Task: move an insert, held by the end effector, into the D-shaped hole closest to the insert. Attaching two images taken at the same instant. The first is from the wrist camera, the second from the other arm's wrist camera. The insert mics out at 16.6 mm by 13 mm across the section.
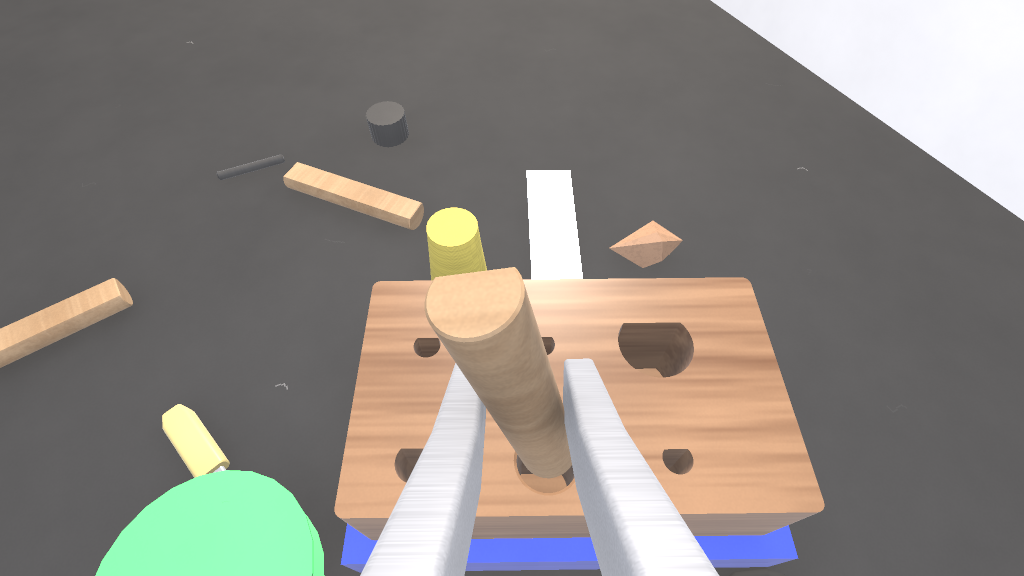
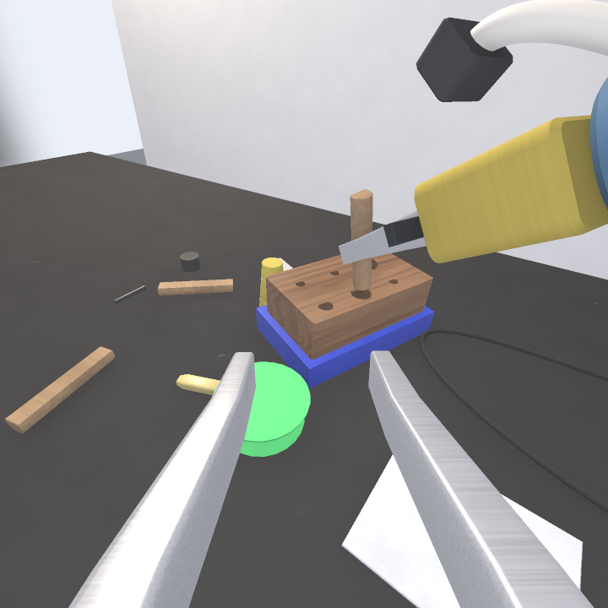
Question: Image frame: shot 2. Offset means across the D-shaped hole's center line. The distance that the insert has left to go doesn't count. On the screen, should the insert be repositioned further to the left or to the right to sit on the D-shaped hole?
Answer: It should be repositioned further to the right.
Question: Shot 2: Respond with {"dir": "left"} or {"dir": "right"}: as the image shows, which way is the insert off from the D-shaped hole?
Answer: {"dir": "left"}
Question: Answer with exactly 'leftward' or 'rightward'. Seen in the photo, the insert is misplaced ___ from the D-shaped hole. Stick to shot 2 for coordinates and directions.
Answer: leftward
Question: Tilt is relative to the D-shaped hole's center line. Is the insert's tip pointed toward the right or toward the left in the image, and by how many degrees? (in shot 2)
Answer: Toward the right, 7°
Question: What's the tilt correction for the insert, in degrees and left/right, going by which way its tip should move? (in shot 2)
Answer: 7° left
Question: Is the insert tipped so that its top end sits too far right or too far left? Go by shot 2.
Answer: left
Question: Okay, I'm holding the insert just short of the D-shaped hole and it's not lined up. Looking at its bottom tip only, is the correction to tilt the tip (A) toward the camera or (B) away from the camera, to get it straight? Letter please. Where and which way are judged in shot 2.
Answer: A
